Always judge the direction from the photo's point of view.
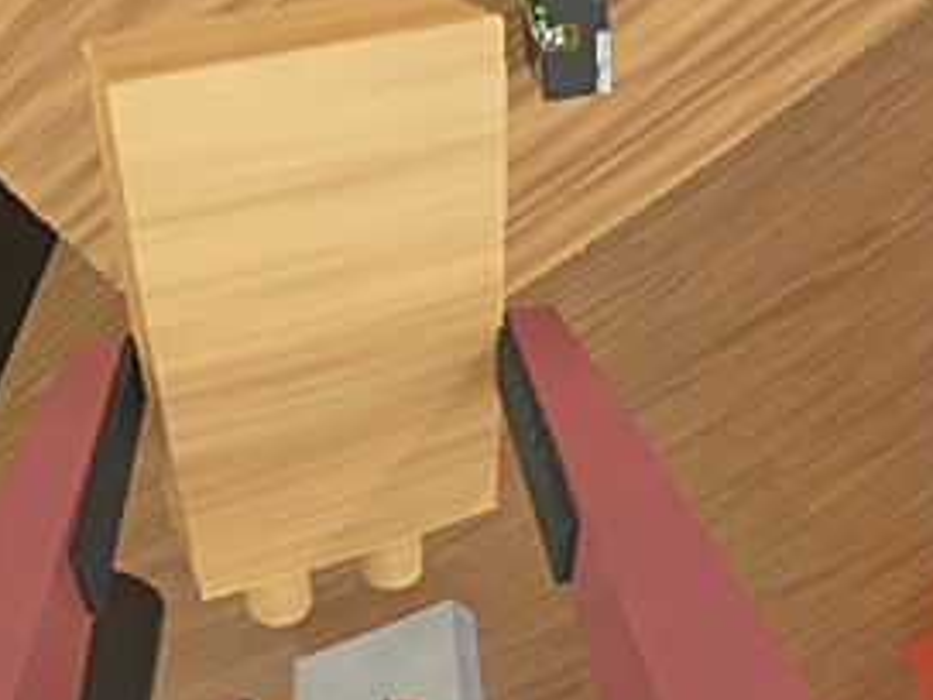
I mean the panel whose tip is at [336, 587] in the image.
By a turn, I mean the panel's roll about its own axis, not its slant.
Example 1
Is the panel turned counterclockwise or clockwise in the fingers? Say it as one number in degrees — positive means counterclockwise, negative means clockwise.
+19
